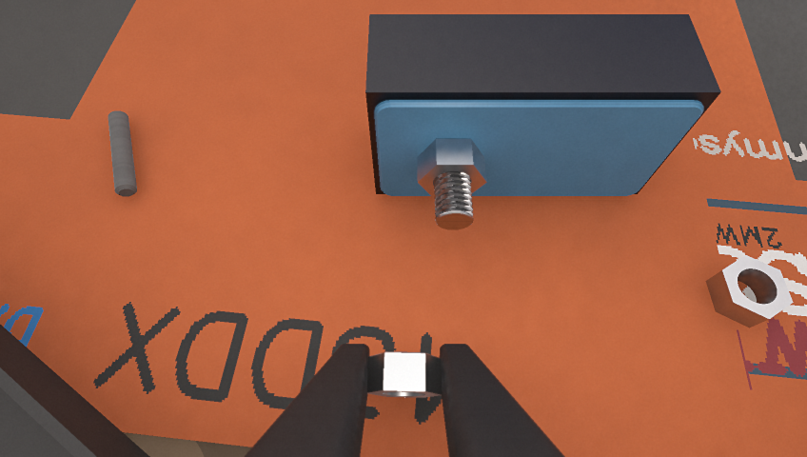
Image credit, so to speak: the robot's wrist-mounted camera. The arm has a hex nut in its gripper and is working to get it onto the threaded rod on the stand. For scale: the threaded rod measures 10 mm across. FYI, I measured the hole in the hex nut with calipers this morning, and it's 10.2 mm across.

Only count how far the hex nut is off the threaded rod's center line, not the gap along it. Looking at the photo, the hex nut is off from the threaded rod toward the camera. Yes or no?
No
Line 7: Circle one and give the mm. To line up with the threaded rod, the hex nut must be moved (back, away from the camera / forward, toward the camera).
Forward, toward the camera, 10.7 mm
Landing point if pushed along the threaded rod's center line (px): (404, 241)
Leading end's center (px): (405, 357)
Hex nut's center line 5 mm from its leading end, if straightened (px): (405, 378)
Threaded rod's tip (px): (454, 221)
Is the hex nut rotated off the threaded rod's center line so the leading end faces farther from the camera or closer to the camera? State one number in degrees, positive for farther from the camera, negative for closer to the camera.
-3
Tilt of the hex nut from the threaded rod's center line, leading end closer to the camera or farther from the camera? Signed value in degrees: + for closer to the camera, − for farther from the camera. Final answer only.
3
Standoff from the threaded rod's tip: 31.6 mm
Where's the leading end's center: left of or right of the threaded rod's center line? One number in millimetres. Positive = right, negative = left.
-13.2
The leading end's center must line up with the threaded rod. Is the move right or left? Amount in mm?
Right, 13.2 mm
